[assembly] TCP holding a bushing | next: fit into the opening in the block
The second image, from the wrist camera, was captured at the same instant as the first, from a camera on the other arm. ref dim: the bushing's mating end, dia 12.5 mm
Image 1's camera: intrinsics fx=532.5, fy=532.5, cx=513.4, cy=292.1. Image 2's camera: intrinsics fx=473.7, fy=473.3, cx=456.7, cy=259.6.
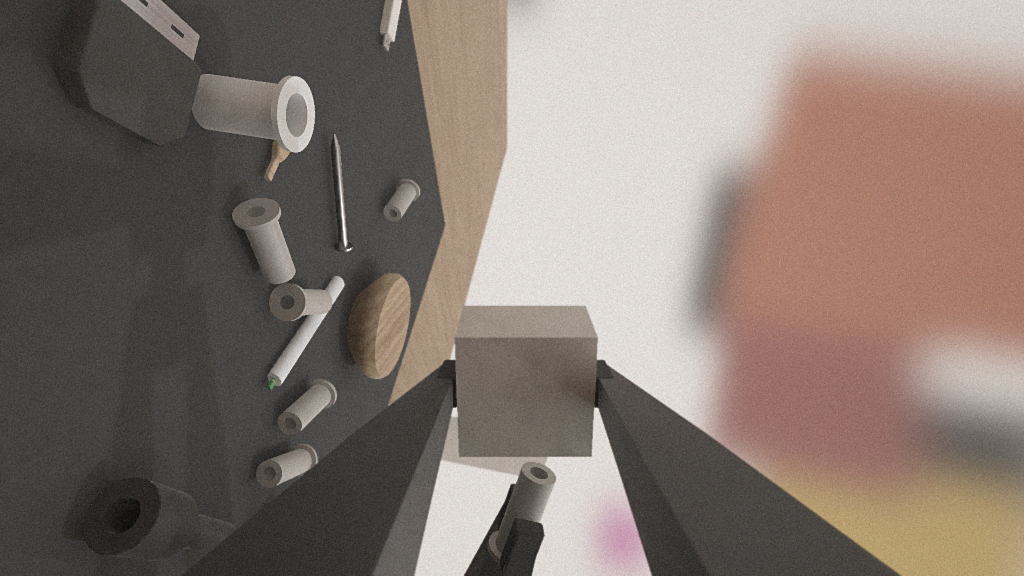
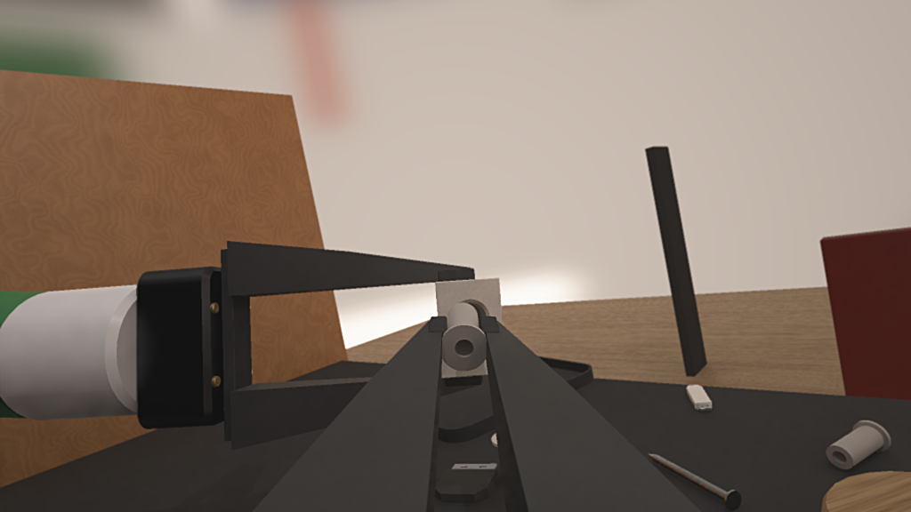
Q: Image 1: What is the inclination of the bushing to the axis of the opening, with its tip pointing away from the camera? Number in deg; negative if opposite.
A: +4.2

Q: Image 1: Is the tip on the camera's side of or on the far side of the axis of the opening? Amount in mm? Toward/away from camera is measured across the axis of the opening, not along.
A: 4.2 mm to the camera's side

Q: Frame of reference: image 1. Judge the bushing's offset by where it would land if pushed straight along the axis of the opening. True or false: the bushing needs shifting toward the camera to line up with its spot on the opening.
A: False

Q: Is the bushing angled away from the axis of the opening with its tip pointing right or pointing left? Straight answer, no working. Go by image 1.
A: Right

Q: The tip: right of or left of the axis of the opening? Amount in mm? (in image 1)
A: 1.3 mm right

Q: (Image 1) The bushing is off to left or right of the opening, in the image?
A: Right
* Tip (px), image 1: (539, 473)
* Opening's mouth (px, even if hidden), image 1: (535, 432)
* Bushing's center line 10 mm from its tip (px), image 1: (530, 497)
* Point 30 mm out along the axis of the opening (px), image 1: (534, 504)
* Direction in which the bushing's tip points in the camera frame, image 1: [0.30, -0.92, -0.24]
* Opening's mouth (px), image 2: (470, 318)
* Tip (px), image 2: (462, 317)
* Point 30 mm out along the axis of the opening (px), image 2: (476, 320)
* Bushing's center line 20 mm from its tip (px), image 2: (463, 334)
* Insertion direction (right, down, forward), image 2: [-0.04, 0.10, 0.99]
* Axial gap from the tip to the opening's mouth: 13.4 mm
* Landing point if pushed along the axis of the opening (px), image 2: (460, 316)
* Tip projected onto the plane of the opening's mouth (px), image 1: (539, 439)

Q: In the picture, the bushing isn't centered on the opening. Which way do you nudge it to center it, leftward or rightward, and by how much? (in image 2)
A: Rightward, 4.3 mm
